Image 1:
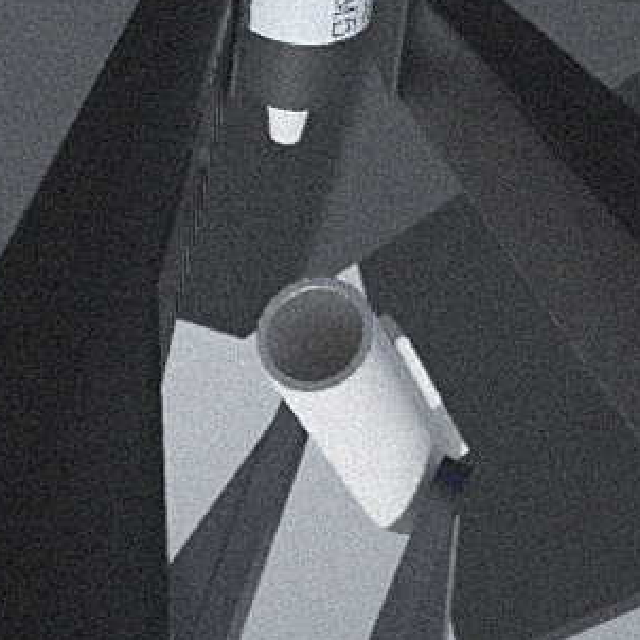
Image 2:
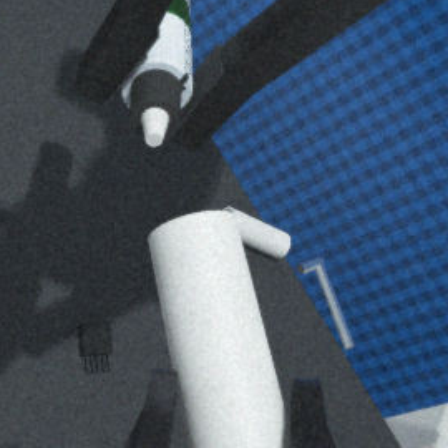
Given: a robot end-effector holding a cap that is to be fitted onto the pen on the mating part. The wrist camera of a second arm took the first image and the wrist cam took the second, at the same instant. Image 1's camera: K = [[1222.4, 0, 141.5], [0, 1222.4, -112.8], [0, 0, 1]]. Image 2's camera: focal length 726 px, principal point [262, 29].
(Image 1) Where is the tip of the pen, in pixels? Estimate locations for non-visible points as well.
[285, 134]

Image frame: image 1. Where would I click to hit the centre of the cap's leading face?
[314, 332]

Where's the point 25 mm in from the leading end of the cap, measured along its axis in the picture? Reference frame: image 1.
[359, 404]

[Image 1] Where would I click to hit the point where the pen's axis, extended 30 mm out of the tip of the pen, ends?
[269, 291]

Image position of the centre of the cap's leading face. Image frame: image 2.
[192, 227]

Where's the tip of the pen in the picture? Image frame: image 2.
[154, 139]

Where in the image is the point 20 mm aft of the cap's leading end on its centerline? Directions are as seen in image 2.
[213, 323]

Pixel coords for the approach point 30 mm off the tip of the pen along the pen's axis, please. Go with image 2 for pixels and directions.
[150, 228]

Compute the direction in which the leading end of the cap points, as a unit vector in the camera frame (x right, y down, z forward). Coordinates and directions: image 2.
[-0.26, -0.83, 0.50]

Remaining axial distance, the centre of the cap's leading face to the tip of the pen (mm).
32 mm

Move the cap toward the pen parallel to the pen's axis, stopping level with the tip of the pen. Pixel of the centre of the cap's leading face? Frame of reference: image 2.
[190, 133]

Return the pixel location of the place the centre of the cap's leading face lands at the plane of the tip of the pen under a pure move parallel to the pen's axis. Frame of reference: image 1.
[335, 164]

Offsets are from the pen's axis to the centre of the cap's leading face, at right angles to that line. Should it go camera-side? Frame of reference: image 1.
No.

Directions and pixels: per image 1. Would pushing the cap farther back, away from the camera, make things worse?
No

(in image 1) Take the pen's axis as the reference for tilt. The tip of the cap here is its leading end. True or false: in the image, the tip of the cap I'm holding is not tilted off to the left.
False

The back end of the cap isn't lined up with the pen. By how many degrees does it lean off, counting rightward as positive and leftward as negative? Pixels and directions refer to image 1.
+21°

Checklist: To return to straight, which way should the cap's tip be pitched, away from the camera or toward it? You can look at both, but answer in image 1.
The tip should be pitched 21° away from the camera.

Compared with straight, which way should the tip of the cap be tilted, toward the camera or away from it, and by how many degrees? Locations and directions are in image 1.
Away from the camera, 21°
